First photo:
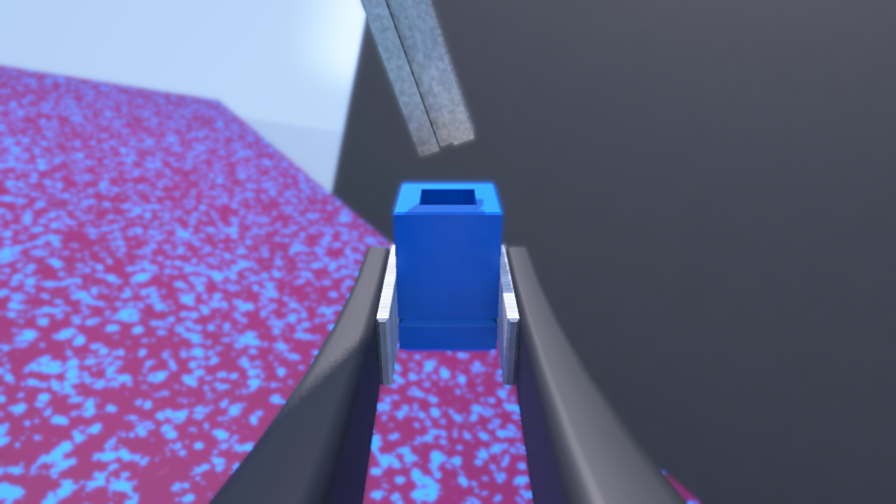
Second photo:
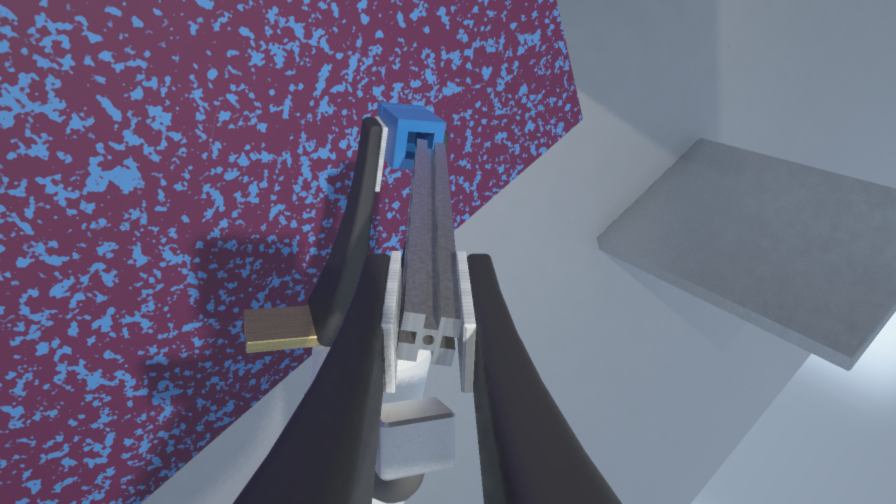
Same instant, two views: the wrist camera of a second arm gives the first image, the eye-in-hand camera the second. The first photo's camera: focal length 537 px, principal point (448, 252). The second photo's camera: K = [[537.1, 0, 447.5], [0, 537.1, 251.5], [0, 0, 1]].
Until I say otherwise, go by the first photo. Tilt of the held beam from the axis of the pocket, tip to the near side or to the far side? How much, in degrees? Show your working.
If it were straight, the held beam would be seen about 79° from end-on
It's seen about 79° from end-on
Its back end leans 79 - 79 = 0°
Final answer: 0°
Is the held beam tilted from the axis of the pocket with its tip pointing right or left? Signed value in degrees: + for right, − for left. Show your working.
Tip at (447, 141)
20 mm back along its center line: (407, 29)
If it were straight, that would be at (447, 21)
The difference has a component of 40.3 px left
At about 5.97 px/mm, that's 40.3 / 5.97 = 6.8 mm
Its back end leans asin(6.8 / 20) = 20° that way, so its tip points right
Final answer: +20
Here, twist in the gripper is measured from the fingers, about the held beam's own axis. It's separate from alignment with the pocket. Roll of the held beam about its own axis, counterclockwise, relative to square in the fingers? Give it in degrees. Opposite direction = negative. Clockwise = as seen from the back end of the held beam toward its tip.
-10
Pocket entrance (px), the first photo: (448, 196)
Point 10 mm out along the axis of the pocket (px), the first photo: (448, 143)
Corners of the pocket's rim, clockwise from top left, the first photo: (421, 188), (474, 188), (477, 205), (418, 205)
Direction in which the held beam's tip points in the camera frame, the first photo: [0.34, 0.86, 0.38]
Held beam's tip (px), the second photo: (428, 154)
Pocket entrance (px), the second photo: (419, 146)
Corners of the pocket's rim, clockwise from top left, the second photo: (408, 131), (434, 133), (430, 160), (404, 159)
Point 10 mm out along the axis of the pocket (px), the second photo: (428, 154)
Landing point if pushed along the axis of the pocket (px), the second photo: (419, 146)
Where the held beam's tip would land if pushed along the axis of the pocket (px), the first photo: (447, 196)
